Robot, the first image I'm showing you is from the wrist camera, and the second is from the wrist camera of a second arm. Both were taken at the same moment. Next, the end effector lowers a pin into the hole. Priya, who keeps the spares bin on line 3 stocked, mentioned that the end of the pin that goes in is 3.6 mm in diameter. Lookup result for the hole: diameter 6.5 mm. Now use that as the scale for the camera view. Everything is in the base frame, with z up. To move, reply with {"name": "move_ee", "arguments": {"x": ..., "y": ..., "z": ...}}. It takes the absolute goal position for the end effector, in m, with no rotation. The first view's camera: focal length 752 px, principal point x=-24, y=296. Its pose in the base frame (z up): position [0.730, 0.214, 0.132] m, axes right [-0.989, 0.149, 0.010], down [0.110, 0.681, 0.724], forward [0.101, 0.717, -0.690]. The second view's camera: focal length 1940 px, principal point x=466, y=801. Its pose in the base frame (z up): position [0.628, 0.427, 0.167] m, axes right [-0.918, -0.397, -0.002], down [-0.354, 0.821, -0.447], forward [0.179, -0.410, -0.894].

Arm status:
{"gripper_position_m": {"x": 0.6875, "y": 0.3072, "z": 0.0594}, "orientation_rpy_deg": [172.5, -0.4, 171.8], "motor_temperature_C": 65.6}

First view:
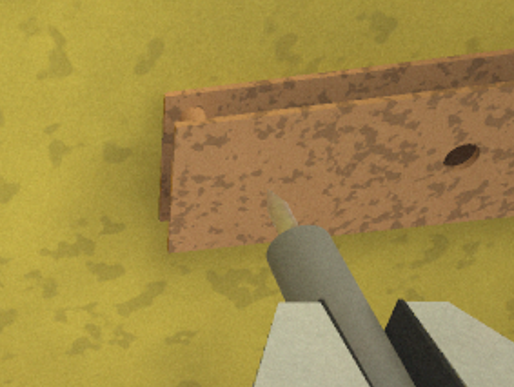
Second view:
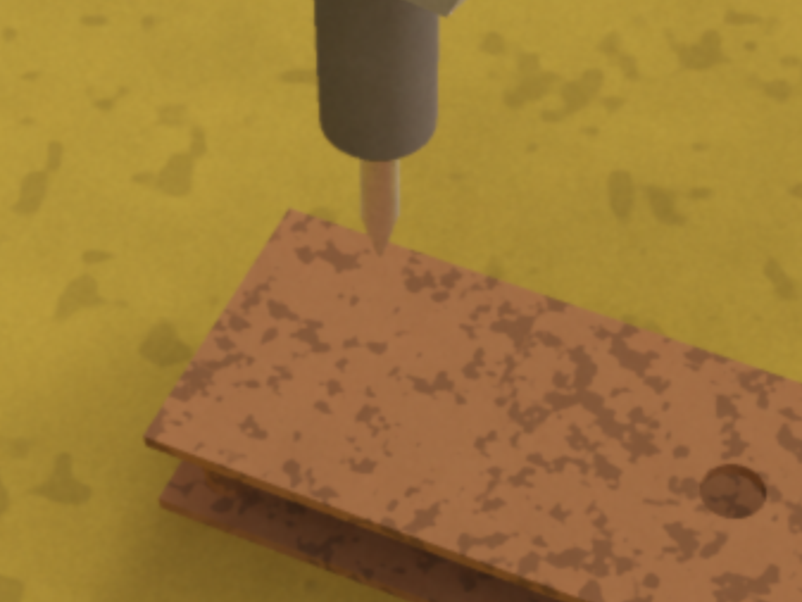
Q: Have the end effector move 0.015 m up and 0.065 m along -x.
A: {"name": "move_ee", "arguments": {"x": 0.6225, "y": 0.3072, "z": 0.0744}}
